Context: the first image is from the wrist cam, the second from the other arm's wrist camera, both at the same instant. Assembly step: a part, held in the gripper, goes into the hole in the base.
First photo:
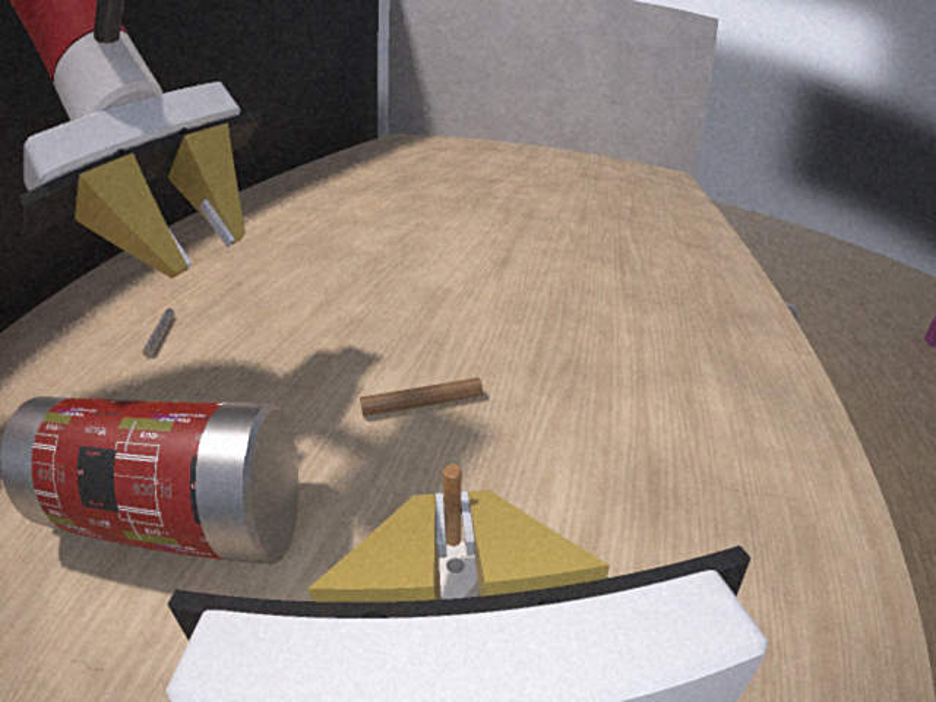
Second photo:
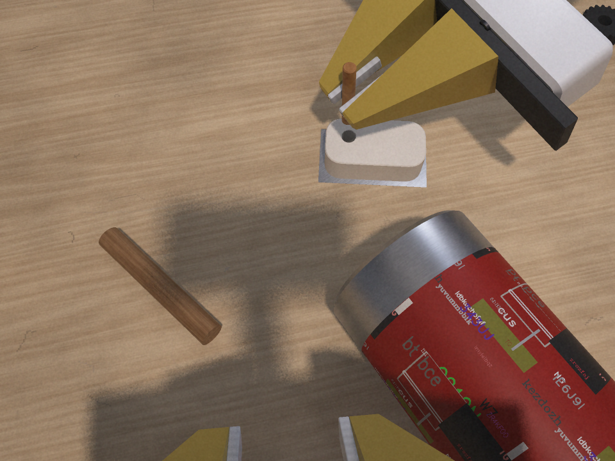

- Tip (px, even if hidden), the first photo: (453, 540)
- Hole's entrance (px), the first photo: (455, 565)
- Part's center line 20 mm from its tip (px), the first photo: (452, 503)
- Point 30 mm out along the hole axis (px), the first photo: (451, 515)
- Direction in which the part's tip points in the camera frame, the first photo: [-0.01, 0.85, 0.53]
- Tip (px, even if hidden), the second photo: (347, 120)
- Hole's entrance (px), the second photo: (348, 136)
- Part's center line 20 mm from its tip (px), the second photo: (348, 91)
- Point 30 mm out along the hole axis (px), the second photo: (352, 96)
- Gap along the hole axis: 14 mm
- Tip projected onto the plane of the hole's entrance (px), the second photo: (346, 137)
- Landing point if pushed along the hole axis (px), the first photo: (455, 561)

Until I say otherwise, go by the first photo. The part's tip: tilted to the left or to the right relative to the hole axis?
Left

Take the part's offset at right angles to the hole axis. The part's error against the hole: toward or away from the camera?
Away

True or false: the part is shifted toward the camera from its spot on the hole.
False
